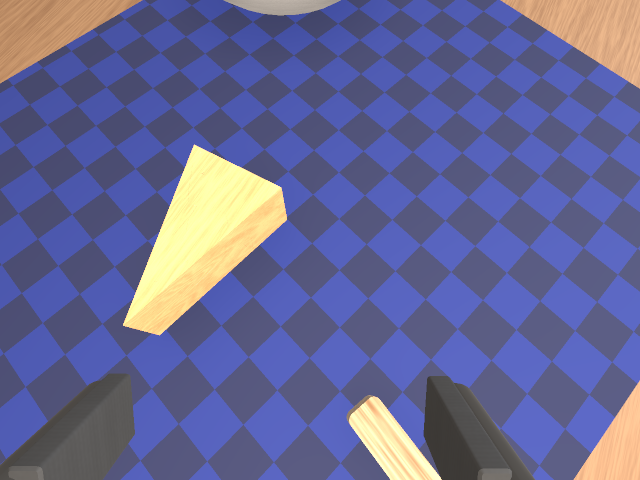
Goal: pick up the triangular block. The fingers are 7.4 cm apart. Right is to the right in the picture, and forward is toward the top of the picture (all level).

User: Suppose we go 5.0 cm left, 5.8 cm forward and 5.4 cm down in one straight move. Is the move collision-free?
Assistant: Yes
